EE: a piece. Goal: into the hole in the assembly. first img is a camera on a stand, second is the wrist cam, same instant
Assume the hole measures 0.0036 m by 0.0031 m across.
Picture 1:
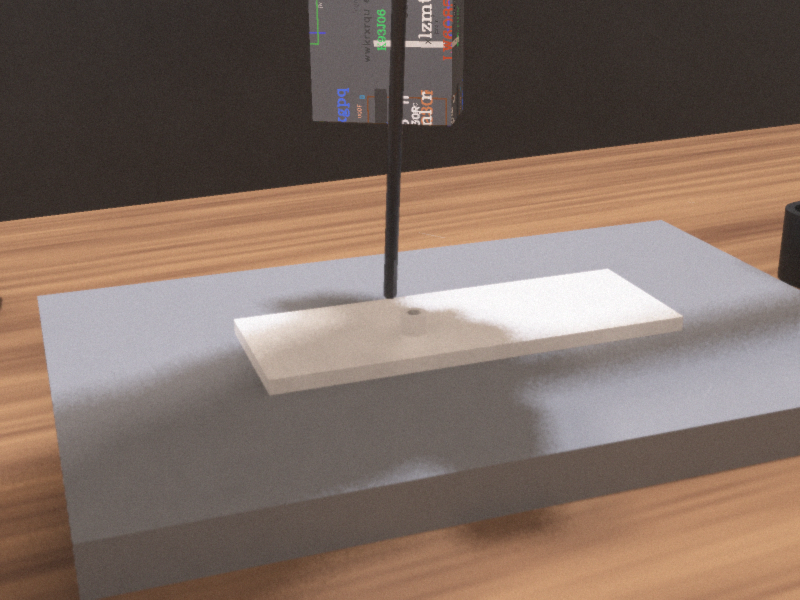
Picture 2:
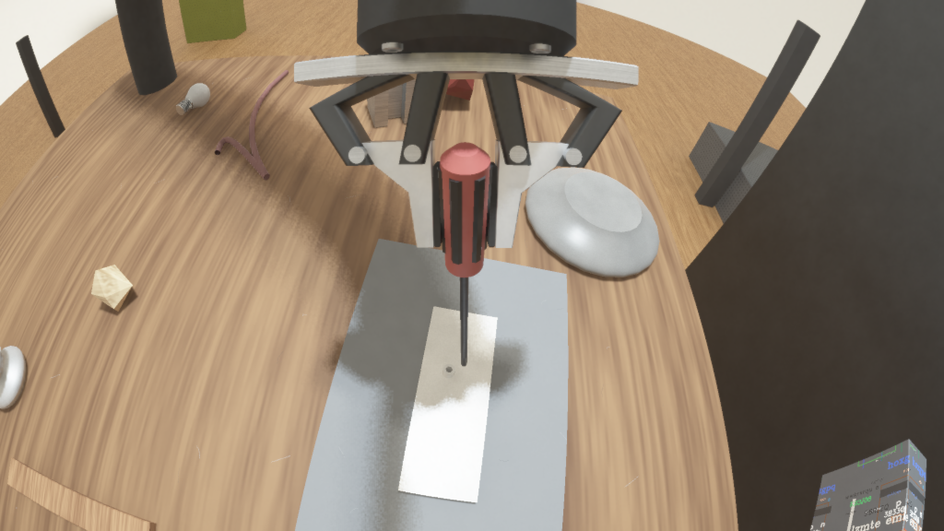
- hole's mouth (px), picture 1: (413,312)
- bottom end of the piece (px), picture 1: (389,296)
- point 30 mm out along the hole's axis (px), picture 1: (413,183)
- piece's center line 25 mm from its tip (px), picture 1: (393,196)
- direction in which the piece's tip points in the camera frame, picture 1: [-0.03, 0.88, 0.47]
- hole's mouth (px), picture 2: (449,369)
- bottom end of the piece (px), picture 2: (464,364)
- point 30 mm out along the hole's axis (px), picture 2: (456,343)
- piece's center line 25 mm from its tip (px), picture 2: (464,341)
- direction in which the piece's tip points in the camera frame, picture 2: [-0.02, 0.62, 0.79]
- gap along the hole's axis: 2 mm
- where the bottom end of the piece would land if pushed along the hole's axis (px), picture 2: (463,365)
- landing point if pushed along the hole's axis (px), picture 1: (390,304)
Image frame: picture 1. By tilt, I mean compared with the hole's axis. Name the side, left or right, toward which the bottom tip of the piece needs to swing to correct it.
right
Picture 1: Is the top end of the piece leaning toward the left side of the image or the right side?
Right side
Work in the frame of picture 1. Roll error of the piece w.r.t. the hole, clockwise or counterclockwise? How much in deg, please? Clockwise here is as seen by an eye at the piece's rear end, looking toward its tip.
Hard to tell from this view: probably between 9° clockwise and 27° counterclockwise. A closer look or another angle would help.
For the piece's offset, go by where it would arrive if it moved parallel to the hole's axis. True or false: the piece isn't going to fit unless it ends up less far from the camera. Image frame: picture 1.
True
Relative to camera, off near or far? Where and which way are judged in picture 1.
Far
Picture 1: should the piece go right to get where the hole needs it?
yes
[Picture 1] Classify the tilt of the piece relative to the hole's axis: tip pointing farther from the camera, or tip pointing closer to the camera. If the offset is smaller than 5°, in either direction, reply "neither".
farther
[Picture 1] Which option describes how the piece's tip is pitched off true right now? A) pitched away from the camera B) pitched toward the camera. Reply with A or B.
A
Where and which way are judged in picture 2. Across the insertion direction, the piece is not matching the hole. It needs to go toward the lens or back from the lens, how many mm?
Toward the lens, 4 mm.
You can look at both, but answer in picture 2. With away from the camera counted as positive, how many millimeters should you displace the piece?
-4 mm
